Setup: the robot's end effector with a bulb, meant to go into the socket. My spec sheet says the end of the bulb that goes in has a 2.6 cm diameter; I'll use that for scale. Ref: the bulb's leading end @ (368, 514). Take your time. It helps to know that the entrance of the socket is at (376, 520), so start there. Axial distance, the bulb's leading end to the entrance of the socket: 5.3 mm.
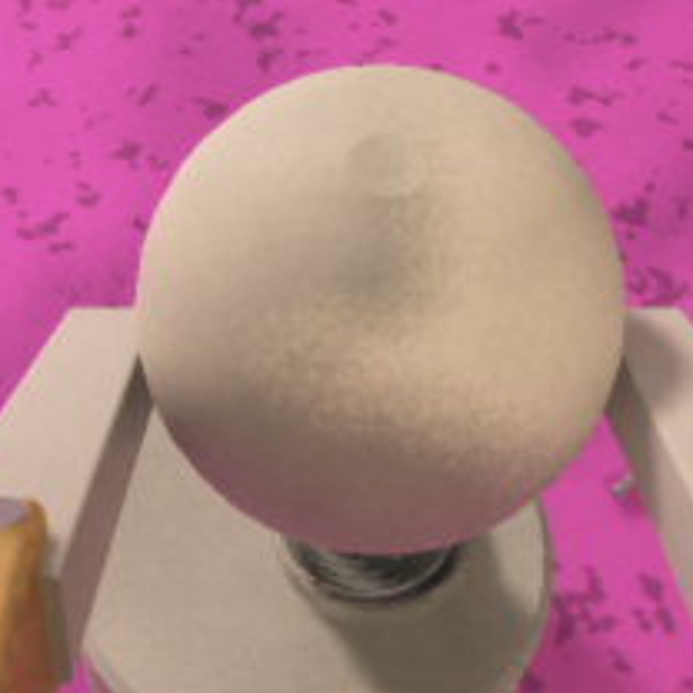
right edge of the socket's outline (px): (467, 536)
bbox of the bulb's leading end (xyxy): [284, 438, 451, 593]
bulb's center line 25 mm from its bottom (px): (372, 439)
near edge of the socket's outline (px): (360, 602)
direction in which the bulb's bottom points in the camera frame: [0.00, 0.48, 0.88]
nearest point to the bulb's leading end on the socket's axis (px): (379, 502)
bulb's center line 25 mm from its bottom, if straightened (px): (385, 416)
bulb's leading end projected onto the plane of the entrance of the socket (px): (364, 532)
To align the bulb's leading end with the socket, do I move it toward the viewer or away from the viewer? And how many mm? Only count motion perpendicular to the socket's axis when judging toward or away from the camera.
2.3 mm away
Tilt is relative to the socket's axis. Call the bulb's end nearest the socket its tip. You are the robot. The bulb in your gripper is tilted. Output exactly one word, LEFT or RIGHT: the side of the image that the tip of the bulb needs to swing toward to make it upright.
LEFT
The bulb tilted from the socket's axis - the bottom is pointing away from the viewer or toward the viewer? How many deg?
8° away
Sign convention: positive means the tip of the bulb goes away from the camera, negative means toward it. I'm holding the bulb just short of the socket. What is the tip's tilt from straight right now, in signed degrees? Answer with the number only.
8
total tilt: 9°
